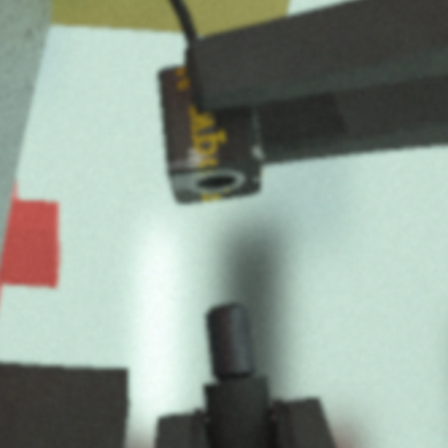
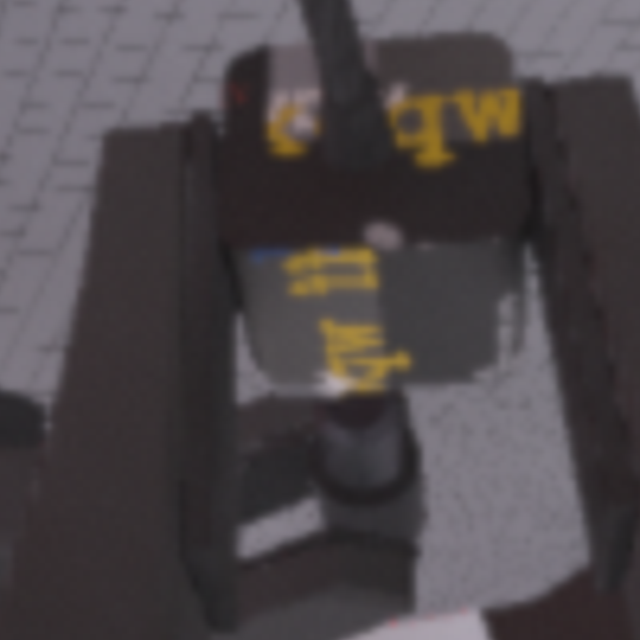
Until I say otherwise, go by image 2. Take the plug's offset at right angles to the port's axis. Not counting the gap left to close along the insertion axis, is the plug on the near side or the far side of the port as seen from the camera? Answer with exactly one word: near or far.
far
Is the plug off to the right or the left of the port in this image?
The left
